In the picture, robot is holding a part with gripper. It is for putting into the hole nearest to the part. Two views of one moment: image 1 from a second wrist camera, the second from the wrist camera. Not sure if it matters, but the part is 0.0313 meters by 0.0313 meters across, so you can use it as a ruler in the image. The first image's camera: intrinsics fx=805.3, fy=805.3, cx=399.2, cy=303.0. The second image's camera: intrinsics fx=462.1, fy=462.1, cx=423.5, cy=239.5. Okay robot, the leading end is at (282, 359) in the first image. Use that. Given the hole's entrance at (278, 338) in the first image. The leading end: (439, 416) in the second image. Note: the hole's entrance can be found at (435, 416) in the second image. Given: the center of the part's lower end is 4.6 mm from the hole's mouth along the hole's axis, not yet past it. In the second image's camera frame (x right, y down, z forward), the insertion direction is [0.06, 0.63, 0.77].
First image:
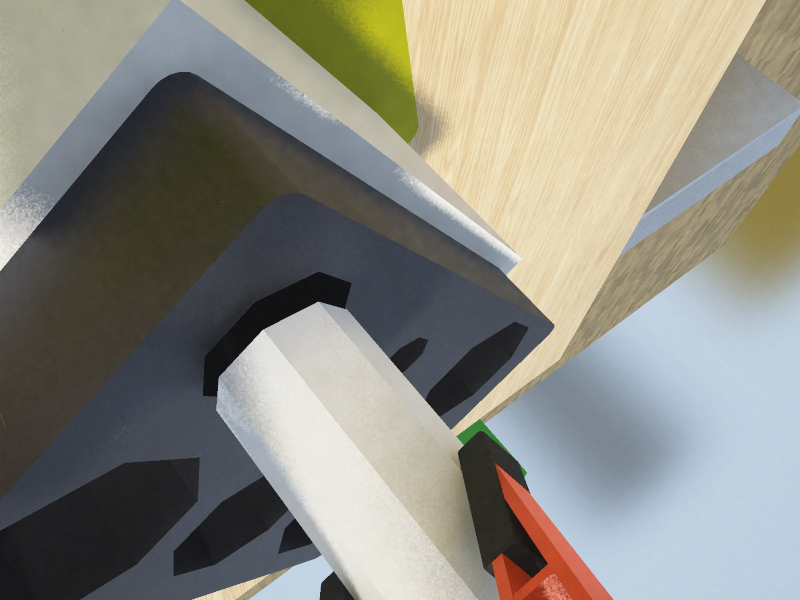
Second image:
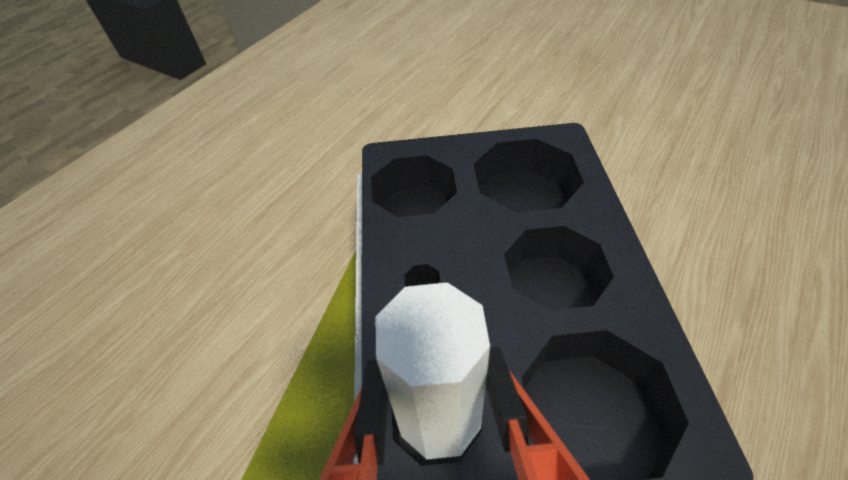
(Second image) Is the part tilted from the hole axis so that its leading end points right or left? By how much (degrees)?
0.0°
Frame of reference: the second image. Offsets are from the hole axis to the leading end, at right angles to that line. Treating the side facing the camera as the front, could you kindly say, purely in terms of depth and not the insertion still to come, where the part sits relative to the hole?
In front of it
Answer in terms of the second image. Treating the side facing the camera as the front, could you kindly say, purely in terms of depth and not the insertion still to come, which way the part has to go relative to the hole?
Toward the back
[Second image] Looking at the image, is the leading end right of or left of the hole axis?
Right
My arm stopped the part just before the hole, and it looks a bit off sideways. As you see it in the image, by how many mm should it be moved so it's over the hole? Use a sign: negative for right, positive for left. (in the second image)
+1.6 mm
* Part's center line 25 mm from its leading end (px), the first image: (355, 450)
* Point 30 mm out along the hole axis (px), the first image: (365, 446)
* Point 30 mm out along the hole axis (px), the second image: (432, 389)
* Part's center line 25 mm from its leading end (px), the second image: (437, 392)
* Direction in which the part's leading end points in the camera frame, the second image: [0.06, 0.63, 0.77]
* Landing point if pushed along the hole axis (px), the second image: (439, 419)
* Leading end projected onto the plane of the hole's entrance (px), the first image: (270, 343)
